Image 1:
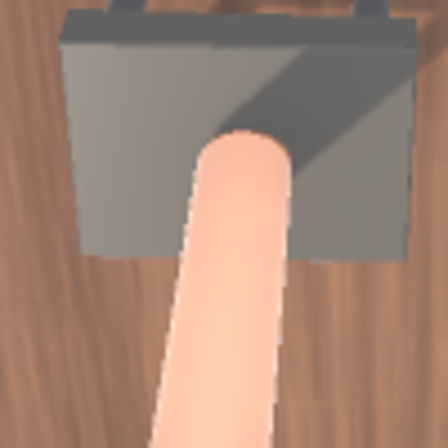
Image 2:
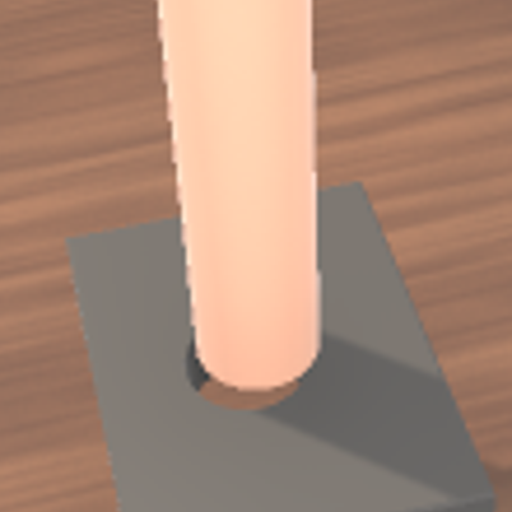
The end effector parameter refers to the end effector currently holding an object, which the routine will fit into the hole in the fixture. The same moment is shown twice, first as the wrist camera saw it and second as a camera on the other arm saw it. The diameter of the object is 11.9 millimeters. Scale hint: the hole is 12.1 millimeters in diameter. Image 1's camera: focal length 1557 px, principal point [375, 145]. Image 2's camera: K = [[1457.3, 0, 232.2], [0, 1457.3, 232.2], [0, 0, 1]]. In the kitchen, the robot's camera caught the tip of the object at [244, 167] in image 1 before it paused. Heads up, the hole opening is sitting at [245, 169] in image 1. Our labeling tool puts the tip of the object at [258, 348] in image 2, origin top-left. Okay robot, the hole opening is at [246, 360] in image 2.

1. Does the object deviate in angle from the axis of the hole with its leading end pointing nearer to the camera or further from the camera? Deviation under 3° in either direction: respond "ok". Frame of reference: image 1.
ok
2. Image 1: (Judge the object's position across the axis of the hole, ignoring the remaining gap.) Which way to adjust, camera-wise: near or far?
Far.
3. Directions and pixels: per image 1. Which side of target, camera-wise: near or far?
Near.
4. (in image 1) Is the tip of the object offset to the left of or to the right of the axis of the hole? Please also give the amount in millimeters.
0.2 mm left
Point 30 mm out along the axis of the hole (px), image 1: [227, 325]
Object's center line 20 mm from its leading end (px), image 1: [232, 267]
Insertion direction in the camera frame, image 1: [0.00, -0.56, 0.83]
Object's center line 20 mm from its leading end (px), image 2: [247, 199]
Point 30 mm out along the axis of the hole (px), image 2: [228, 127]
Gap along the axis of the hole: 1.4 mm
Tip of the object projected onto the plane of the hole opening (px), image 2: [258, 358]
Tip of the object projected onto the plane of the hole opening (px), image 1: [245, 160]
